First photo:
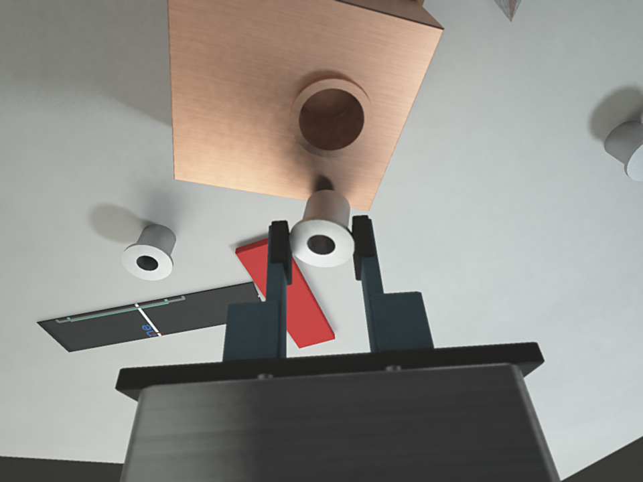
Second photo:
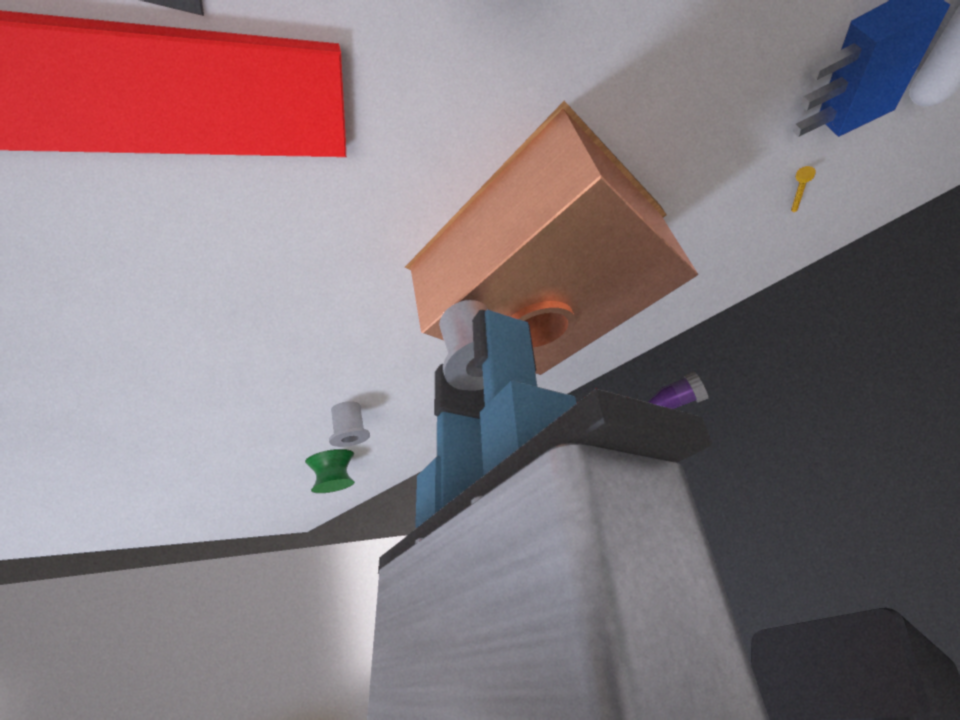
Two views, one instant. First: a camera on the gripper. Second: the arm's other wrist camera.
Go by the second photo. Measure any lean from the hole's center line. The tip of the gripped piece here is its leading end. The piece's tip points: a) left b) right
a

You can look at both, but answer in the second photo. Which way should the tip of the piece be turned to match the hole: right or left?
Right

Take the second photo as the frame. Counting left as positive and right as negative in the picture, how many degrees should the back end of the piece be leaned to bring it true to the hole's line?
6°

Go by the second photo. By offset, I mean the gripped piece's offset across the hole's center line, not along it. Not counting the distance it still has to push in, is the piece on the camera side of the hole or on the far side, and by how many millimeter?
On the camera side, 25.2 mm.

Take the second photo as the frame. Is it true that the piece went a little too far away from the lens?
No

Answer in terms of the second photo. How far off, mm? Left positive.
25.7 mm

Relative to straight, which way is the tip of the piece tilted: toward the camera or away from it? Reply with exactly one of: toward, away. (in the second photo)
away

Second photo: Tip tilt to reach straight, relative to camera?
8° toward the camera.

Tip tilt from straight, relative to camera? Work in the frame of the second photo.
8° away from the camera.
